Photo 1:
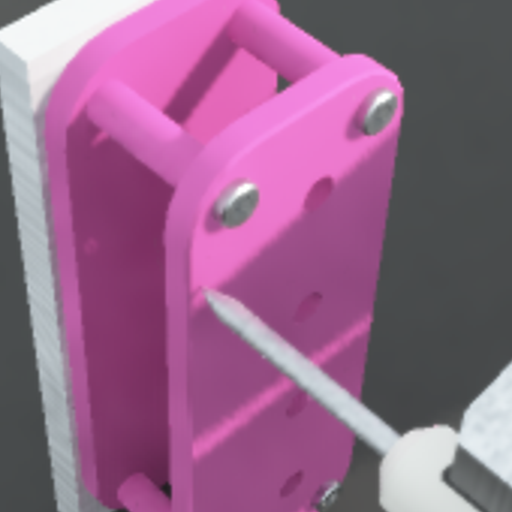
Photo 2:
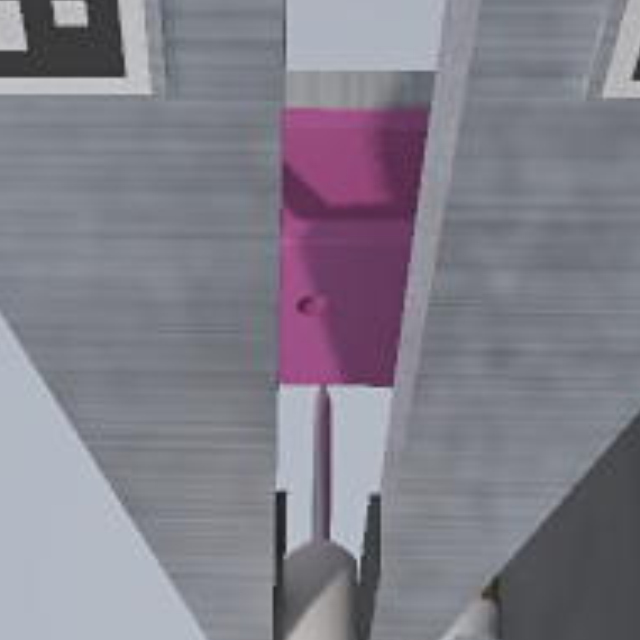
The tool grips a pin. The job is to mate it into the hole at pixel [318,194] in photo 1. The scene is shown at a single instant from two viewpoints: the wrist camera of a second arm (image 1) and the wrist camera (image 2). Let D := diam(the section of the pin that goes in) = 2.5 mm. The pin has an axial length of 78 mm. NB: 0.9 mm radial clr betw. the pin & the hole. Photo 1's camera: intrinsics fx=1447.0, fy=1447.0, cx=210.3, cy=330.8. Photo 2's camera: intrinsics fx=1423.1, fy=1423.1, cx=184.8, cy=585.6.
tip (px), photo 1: x=201, y=287
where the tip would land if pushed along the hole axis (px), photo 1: x=200, y=286
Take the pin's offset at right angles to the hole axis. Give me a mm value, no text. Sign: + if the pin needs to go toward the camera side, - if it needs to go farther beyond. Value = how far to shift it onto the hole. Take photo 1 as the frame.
-7
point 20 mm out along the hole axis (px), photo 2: x=311, y=436
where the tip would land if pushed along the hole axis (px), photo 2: x=323, y=380
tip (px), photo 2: x=323, y=381
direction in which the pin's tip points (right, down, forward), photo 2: [0.06, -0.89, 0.46]
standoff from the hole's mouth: 0 mm
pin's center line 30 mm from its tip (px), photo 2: x=320, y=572
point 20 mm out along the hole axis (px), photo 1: x=466, y=305
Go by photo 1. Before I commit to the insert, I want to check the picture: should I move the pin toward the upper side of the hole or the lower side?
Move it toward the upper side in the picture.
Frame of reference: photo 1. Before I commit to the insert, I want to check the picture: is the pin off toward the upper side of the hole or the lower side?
It's off toward the lower side in the picture.
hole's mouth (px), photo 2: x=314, y=306
